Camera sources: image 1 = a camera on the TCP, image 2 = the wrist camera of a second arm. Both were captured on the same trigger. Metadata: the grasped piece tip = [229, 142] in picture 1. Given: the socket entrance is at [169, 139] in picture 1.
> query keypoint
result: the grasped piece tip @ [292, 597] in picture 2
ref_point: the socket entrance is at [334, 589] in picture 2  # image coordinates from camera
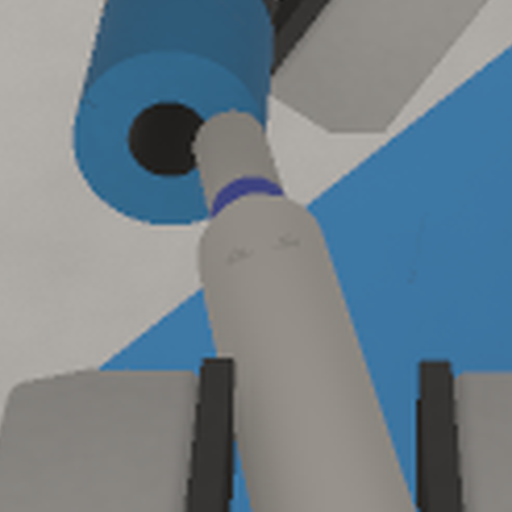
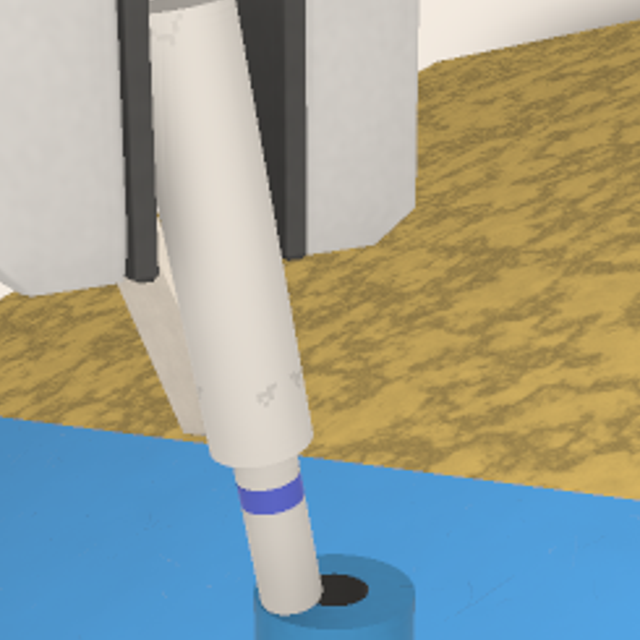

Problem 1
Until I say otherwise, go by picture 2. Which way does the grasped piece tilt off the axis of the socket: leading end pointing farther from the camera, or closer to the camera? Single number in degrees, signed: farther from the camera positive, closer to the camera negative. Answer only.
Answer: 6
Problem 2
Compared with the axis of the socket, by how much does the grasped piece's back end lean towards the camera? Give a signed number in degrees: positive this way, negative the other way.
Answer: 6
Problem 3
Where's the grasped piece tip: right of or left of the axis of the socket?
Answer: Left
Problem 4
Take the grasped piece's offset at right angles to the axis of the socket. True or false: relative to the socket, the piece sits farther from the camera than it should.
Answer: False
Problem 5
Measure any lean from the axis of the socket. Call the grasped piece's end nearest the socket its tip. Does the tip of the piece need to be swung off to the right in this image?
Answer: No.
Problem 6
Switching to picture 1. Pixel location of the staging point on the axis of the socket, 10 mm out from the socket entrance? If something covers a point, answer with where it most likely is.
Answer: [152, 243]
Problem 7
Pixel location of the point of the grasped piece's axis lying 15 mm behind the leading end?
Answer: [274, 303]
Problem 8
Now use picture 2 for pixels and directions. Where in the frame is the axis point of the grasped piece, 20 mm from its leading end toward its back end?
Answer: [232, 292]
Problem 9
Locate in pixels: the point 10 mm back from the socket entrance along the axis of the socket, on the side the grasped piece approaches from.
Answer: [334, 439]
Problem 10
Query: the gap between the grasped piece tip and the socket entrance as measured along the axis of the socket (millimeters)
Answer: 0.5
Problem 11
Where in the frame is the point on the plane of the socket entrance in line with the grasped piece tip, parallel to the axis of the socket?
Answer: [292, 604]
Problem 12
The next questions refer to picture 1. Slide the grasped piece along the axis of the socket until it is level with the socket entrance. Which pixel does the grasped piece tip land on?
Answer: [230, 138]
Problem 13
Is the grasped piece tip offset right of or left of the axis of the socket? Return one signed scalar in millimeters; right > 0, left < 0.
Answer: 3.1
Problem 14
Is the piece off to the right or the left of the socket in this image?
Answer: The right
